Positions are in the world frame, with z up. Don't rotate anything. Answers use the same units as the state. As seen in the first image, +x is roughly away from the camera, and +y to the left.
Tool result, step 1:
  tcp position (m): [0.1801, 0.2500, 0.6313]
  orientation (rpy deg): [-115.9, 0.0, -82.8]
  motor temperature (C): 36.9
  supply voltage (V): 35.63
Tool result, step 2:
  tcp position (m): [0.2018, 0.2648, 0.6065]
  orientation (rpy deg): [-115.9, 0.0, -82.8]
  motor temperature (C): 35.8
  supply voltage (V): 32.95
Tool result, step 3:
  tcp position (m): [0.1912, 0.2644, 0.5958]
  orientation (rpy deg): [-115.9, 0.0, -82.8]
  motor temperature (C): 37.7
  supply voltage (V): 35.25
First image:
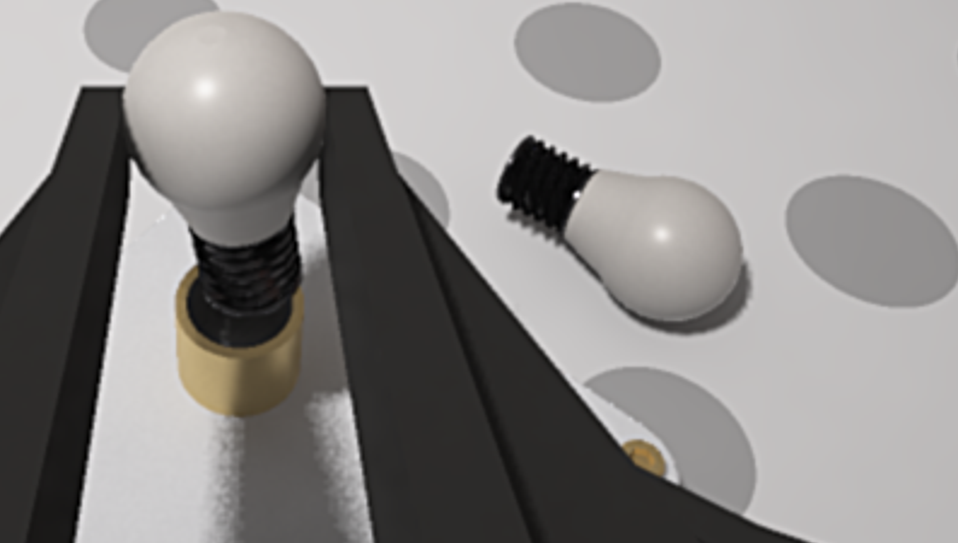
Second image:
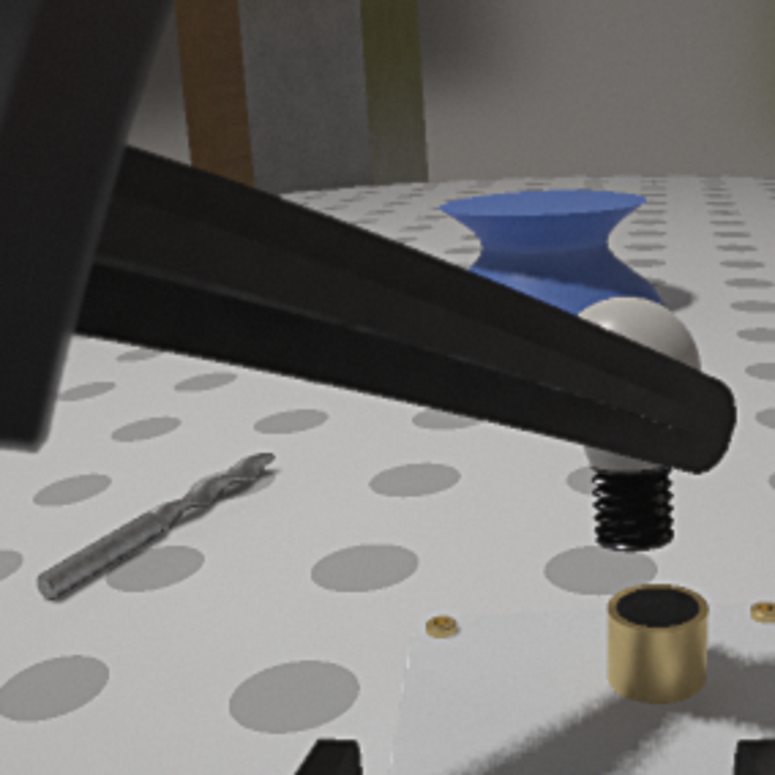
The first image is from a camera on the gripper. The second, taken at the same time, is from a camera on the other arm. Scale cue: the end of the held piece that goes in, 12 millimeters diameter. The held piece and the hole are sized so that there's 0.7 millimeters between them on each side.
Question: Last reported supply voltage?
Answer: 35.25 V
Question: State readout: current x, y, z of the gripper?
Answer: [0.1912, 0.2644, 0.5958]
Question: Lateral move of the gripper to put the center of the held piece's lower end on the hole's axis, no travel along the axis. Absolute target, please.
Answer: [0.1977, 0.2665, 0.5958]
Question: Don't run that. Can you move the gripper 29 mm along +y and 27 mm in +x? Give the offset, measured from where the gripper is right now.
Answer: [0.0270, 0.0290, 0.0000]
